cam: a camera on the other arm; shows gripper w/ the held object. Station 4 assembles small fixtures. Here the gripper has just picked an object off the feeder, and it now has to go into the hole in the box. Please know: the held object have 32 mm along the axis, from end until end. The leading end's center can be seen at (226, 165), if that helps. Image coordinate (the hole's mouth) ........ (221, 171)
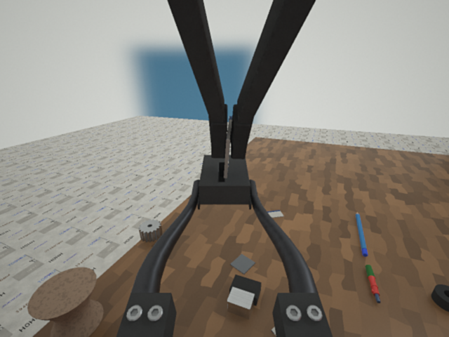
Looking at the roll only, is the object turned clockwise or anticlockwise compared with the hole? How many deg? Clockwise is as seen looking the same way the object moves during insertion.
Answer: clockwise, 4°
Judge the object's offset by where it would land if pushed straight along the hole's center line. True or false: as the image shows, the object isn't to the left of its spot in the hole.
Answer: True
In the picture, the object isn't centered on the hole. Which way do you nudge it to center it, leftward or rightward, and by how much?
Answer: Leftward, 4 mm
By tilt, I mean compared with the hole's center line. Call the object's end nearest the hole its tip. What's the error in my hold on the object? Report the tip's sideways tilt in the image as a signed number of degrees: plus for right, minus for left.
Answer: -3°
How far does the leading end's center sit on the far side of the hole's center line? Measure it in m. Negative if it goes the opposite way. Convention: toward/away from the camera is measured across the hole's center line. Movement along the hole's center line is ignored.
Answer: 0.000
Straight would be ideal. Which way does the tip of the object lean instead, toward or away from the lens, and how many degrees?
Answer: Away from the lens, 15°
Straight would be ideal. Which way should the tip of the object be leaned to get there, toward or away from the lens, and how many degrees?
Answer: Toward the lens, 15°
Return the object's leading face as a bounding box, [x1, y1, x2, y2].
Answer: [223, 153, 229, 178]
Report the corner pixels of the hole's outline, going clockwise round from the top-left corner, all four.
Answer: (219, 162), (224, 162), (224, 181), (218, 181)
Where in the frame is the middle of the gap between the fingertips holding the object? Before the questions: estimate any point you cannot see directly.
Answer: (228, 147)
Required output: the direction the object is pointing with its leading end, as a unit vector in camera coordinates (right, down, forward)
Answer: [-0.05, 0.70, 0.71]
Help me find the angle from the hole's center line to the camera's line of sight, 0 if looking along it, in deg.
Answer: 58°
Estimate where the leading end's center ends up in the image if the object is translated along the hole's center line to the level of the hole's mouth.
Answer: (226, 171)
